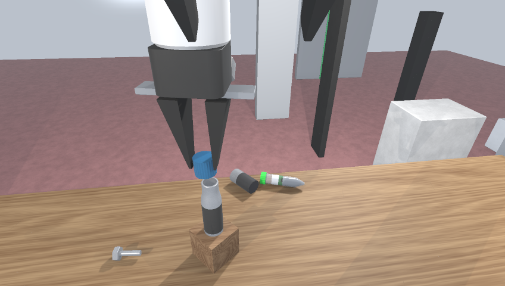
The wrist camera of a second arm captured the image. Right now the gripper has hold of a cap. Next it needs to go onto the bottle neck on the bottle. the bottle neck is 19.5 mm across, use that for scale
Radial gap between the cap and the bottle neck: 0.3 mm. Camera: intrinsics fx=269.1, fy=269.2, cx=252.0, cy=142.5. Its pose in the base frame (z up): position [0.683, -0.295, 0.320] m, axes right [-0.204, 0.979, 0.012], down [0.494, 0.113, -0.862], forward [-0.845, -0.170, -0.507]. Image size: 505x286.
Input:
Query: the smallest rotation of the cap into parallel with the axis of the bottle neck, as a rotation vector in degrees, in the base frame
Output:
[-2, 0, 0]
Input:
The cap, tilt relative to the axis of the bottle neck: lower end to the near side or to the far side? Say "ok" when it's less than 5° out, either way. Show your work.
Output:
Lower end at (205, 172)
20 mm back along its center line: (203, 157)
If it were straight, that would be at (204, 157)
The difference has a component of 0.1 px to the far side
At about 0.52 px/mm, that's 0.1 / 0.52 = 0.2 mm
Its rear end leans asin(0.2 / 20) = 1° that way, so its lower end points to the near side
So: ok
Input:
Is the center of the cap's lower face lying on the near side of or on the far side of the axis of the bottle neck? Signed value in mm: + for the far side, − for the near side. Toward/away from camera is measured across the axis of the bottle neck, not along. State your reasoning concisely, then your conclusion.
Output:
Lower end at (205, 172), bottle neck at (209, 181)
Gap along the axis ≈ 21.0 mm
Pushed straight on, it lands at (207, 187)
Its miss has a component of 5.6 px to the near side
Scale that way ≈ 0.56 px/mm
Offset = 5.6 / 0.56 = 10.0 mm
So: -10.0
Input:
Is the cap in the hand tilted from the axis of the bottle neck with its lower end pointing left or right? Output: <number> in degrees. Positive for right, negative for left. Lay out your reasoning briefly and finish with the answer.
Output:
Lower end at (205, 172)
20 mm back along its center line: (203, 157)
If it were straight, that would be at (204, 157)
The difference has a component of 0.8 px left
At about 0.98 px/mm, that's 0.8 / 0.98 = 0.8 mm
Its rear end leans asin(0.8 / 20) = 2° that way, so its lower end points right
So: 2
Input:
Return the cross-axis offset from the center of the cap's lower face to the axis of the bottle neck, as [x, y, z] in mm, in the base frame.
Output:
[-10.6, -0.9, 0.0]
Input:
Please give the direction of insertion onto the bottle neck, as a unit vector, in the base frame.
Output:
[0.00, 0.00, -1.00]
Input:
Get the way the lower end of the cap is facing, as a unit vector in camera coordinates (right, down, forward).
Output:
[0.03, 0.86, 0.50]
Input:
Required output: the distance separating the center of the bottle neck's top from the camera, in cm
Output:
31.7 cm
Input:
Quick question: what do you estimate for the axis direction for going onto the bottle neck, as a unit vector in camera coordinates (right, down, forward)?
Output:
[-0.01, 0.86, 0.51]
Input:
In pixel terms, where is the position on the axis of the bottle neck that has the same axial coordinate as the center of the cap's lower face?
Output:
(208, 166)
